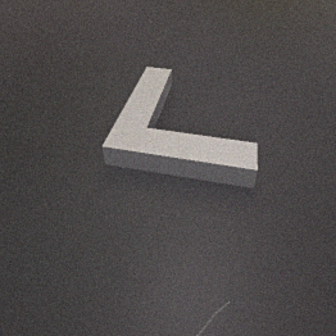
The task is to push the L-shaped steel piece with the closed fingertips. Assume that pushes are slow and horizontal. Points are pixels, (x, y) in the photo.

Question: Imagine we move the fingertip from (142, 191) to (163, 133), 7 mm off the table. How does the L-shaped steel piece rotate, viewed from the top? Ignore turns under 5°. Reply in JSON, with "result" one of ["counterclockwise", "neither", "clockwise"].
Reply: {"result": "neither"}
